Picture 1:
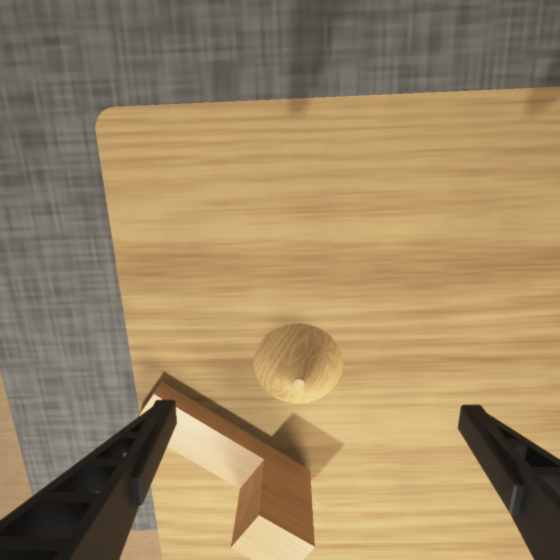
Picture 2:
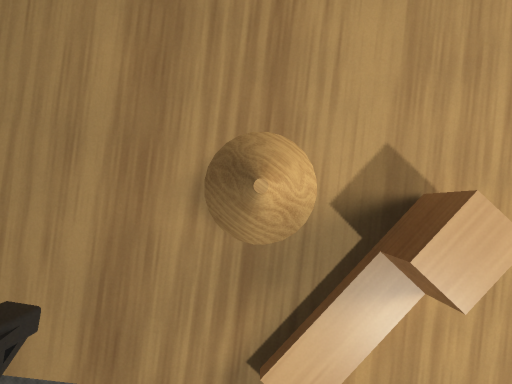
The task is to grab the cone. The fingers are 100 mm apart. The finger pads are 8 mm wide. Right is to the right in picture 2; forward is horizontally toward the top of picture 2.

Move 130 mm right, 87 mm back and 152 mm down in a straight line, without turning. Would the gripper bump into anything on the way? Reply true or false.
true
